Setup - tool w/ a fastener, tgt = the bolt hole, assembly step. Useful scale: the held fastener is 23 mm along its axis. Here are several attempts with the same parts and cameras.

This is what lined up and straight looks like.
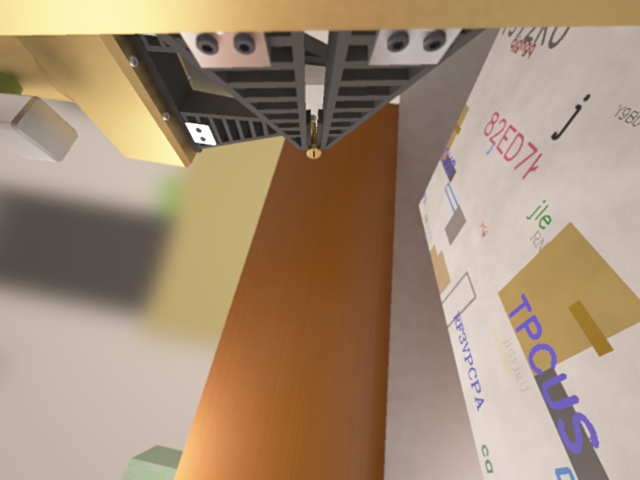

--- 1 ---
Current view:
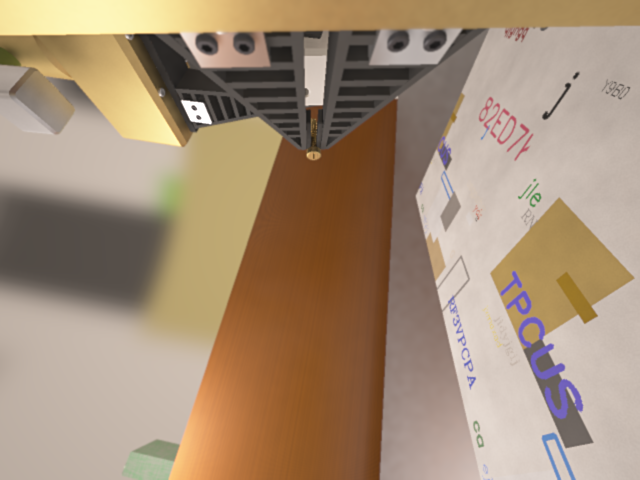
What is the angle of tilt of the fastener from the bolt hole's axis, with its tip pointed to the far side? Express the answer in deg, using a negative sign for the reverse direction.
-8
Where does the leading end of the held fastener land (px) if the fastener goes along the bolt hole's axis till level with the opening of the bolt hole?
(312,96)
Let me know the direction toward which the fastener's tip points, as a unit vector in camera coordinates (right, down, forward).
[-0.02, -0.96, 0.29]
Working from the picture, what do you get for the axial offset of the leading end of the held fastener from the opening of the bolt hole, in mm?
20.8 mm

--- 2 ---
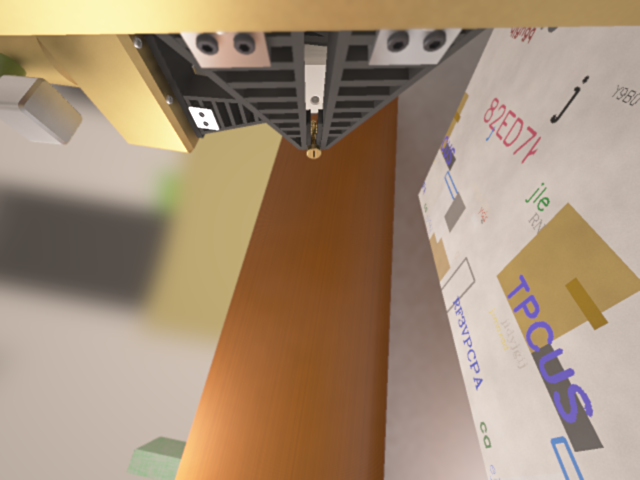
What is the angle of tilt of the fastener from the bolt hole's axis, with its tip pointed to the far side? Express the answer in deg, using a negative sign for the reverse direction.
1
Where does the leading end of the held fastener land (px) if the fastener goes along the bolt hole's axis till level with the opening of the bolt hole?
(311,105)
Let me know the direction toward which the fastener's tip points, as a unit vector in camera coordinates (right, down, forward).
[-0.02, -0.90, 0.43]
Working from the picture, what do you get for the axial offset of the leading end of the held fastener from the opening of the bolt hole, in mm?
14.9 mm

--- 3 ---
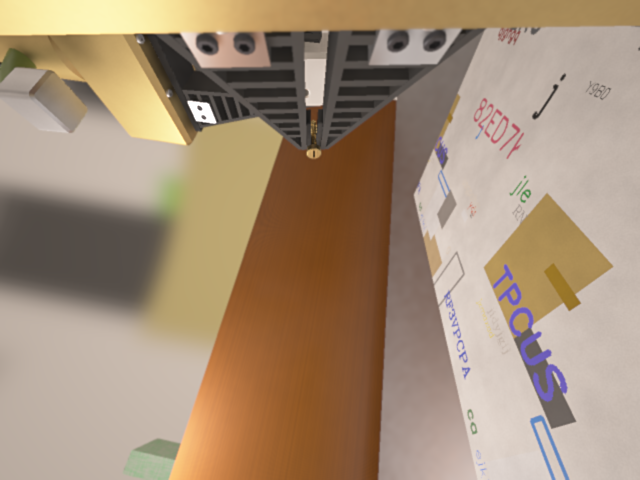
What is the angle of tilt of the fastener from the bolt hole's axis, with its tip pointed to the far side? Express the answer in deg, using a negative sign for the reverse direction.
0
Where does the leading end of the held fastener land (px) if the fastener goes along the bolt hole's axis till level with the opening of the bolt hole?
(311,90)
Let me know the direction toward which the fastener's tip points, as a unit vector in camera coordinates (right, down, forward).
[-0.02, -0.90, 0.43]
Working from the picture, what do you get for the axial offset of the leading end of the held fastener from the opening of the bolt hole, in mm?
28.5 mm

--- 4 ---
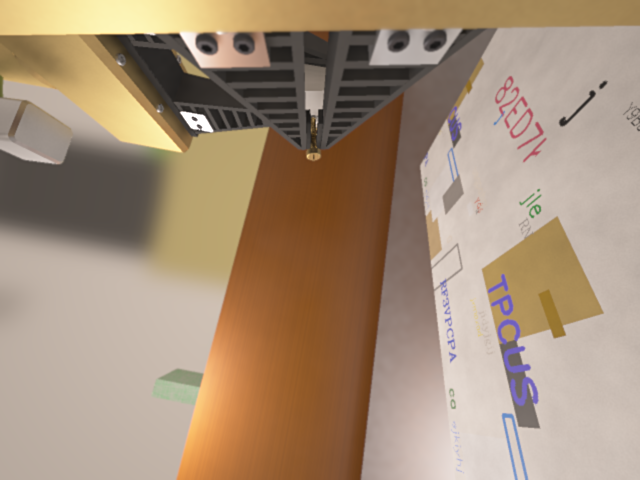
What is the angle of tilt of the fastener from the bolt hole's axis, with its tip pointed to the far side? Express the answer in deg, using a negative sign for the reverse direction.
0
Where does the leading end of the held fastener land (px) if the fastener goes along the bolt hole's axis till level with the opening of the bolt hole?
(312,118)
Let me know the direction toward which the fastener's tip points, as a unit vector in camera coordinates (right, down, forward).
[-0.02, -0.97, 0.22]
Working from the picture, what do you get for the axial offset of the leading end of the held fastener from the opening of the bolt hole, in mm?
0.8 mm

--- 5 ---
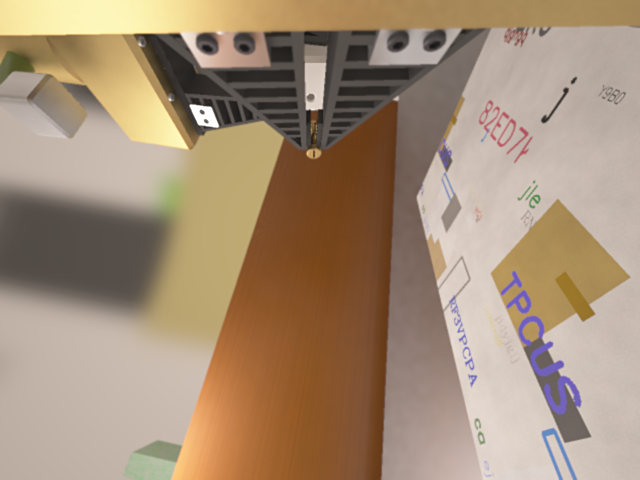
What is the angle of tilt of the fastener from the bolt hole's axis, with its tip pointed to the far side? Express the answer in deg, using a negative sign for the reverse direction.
0
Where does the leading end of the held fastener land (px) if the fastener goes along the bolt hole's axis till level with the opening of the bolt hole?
(311,97)
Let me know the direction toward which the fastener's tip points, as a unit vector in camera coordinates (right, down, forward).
[-0.02, -0.90, 0.43]
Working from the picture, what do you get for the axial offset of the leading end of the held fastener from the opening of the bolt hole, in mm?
22.1 mm

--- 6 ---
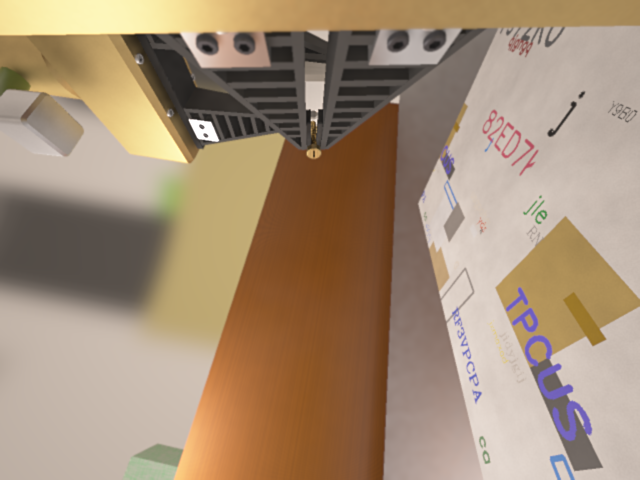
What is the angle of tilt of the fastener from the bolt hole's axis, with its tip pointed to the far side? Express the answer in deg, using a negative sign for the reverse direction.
0
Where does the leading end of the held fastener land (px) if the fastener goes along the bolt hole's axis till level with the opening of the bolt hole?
(312,112)
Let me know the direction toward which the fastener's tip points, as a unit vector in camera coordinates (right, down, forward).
[-0.02, -0.90, 0.43]
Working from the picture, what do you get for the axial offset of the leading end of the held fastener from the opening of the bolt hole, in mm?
9.0 mm

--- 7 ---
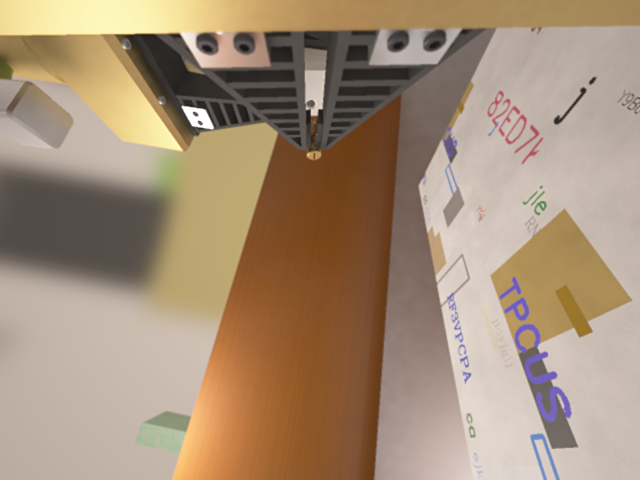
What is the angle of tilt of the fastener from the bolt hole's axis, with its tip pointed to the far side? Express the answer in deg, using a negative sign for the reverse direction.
-3
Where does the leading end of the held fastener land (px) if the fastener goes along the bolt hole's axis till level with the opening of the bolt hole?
(311,108)
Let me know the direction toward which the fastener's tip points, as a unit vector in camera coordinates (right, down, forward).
[-0.06, -0.95, 0.31]
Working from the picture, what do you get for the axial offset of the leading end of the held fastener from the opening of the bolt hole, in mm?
9.7 mm
